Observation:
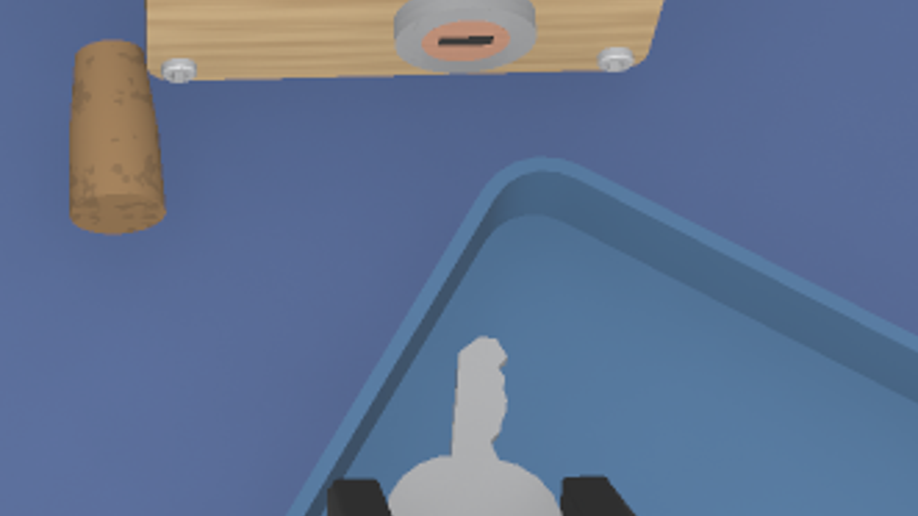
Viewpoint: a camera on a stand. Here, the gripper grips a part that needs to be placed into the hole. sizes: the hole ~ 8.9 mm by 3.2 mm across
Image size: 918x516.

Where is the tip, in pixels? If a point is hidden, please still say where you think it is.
[486, 341]
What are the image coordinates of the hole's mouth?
[465, 41]
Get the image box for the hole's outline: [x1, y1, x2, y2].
[437, 35, 493, 46]
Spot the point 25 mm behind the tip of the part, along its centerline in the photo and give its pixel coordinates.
[476, 487]
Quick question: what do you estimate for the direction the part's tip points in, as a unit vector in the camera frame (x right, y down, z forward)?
[0.13, -0.91, 0.40]
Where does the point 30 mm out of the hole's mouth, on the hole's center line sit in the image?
[477, 206]
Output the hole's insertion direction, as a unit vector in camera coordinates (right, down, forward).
[-0.01, -0.92, 0.40]
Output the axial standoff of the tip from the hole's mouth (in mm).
53 mm
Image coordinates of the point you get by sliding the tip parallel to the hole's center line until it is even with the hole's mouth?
[465, 42]
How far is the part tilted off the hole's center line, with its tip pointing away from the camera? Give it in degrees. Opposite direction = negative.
1
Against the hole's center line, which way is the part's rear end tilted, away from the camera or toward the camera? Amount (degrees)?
Toward, 1°
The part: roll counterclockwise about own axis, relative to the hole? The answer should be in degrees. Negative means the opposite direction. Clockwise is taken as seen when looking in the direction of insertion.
-2
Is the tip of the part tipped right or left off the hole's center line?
Right
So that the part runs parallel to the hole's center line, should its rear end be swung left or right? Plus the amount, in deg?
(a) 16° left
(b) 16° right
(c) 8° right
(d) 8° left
c
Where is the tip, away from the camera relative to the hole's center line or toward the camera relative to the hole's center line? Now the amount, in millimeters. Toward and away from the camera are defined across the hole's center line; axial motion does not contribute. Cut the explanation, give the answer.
Away, 1 mm
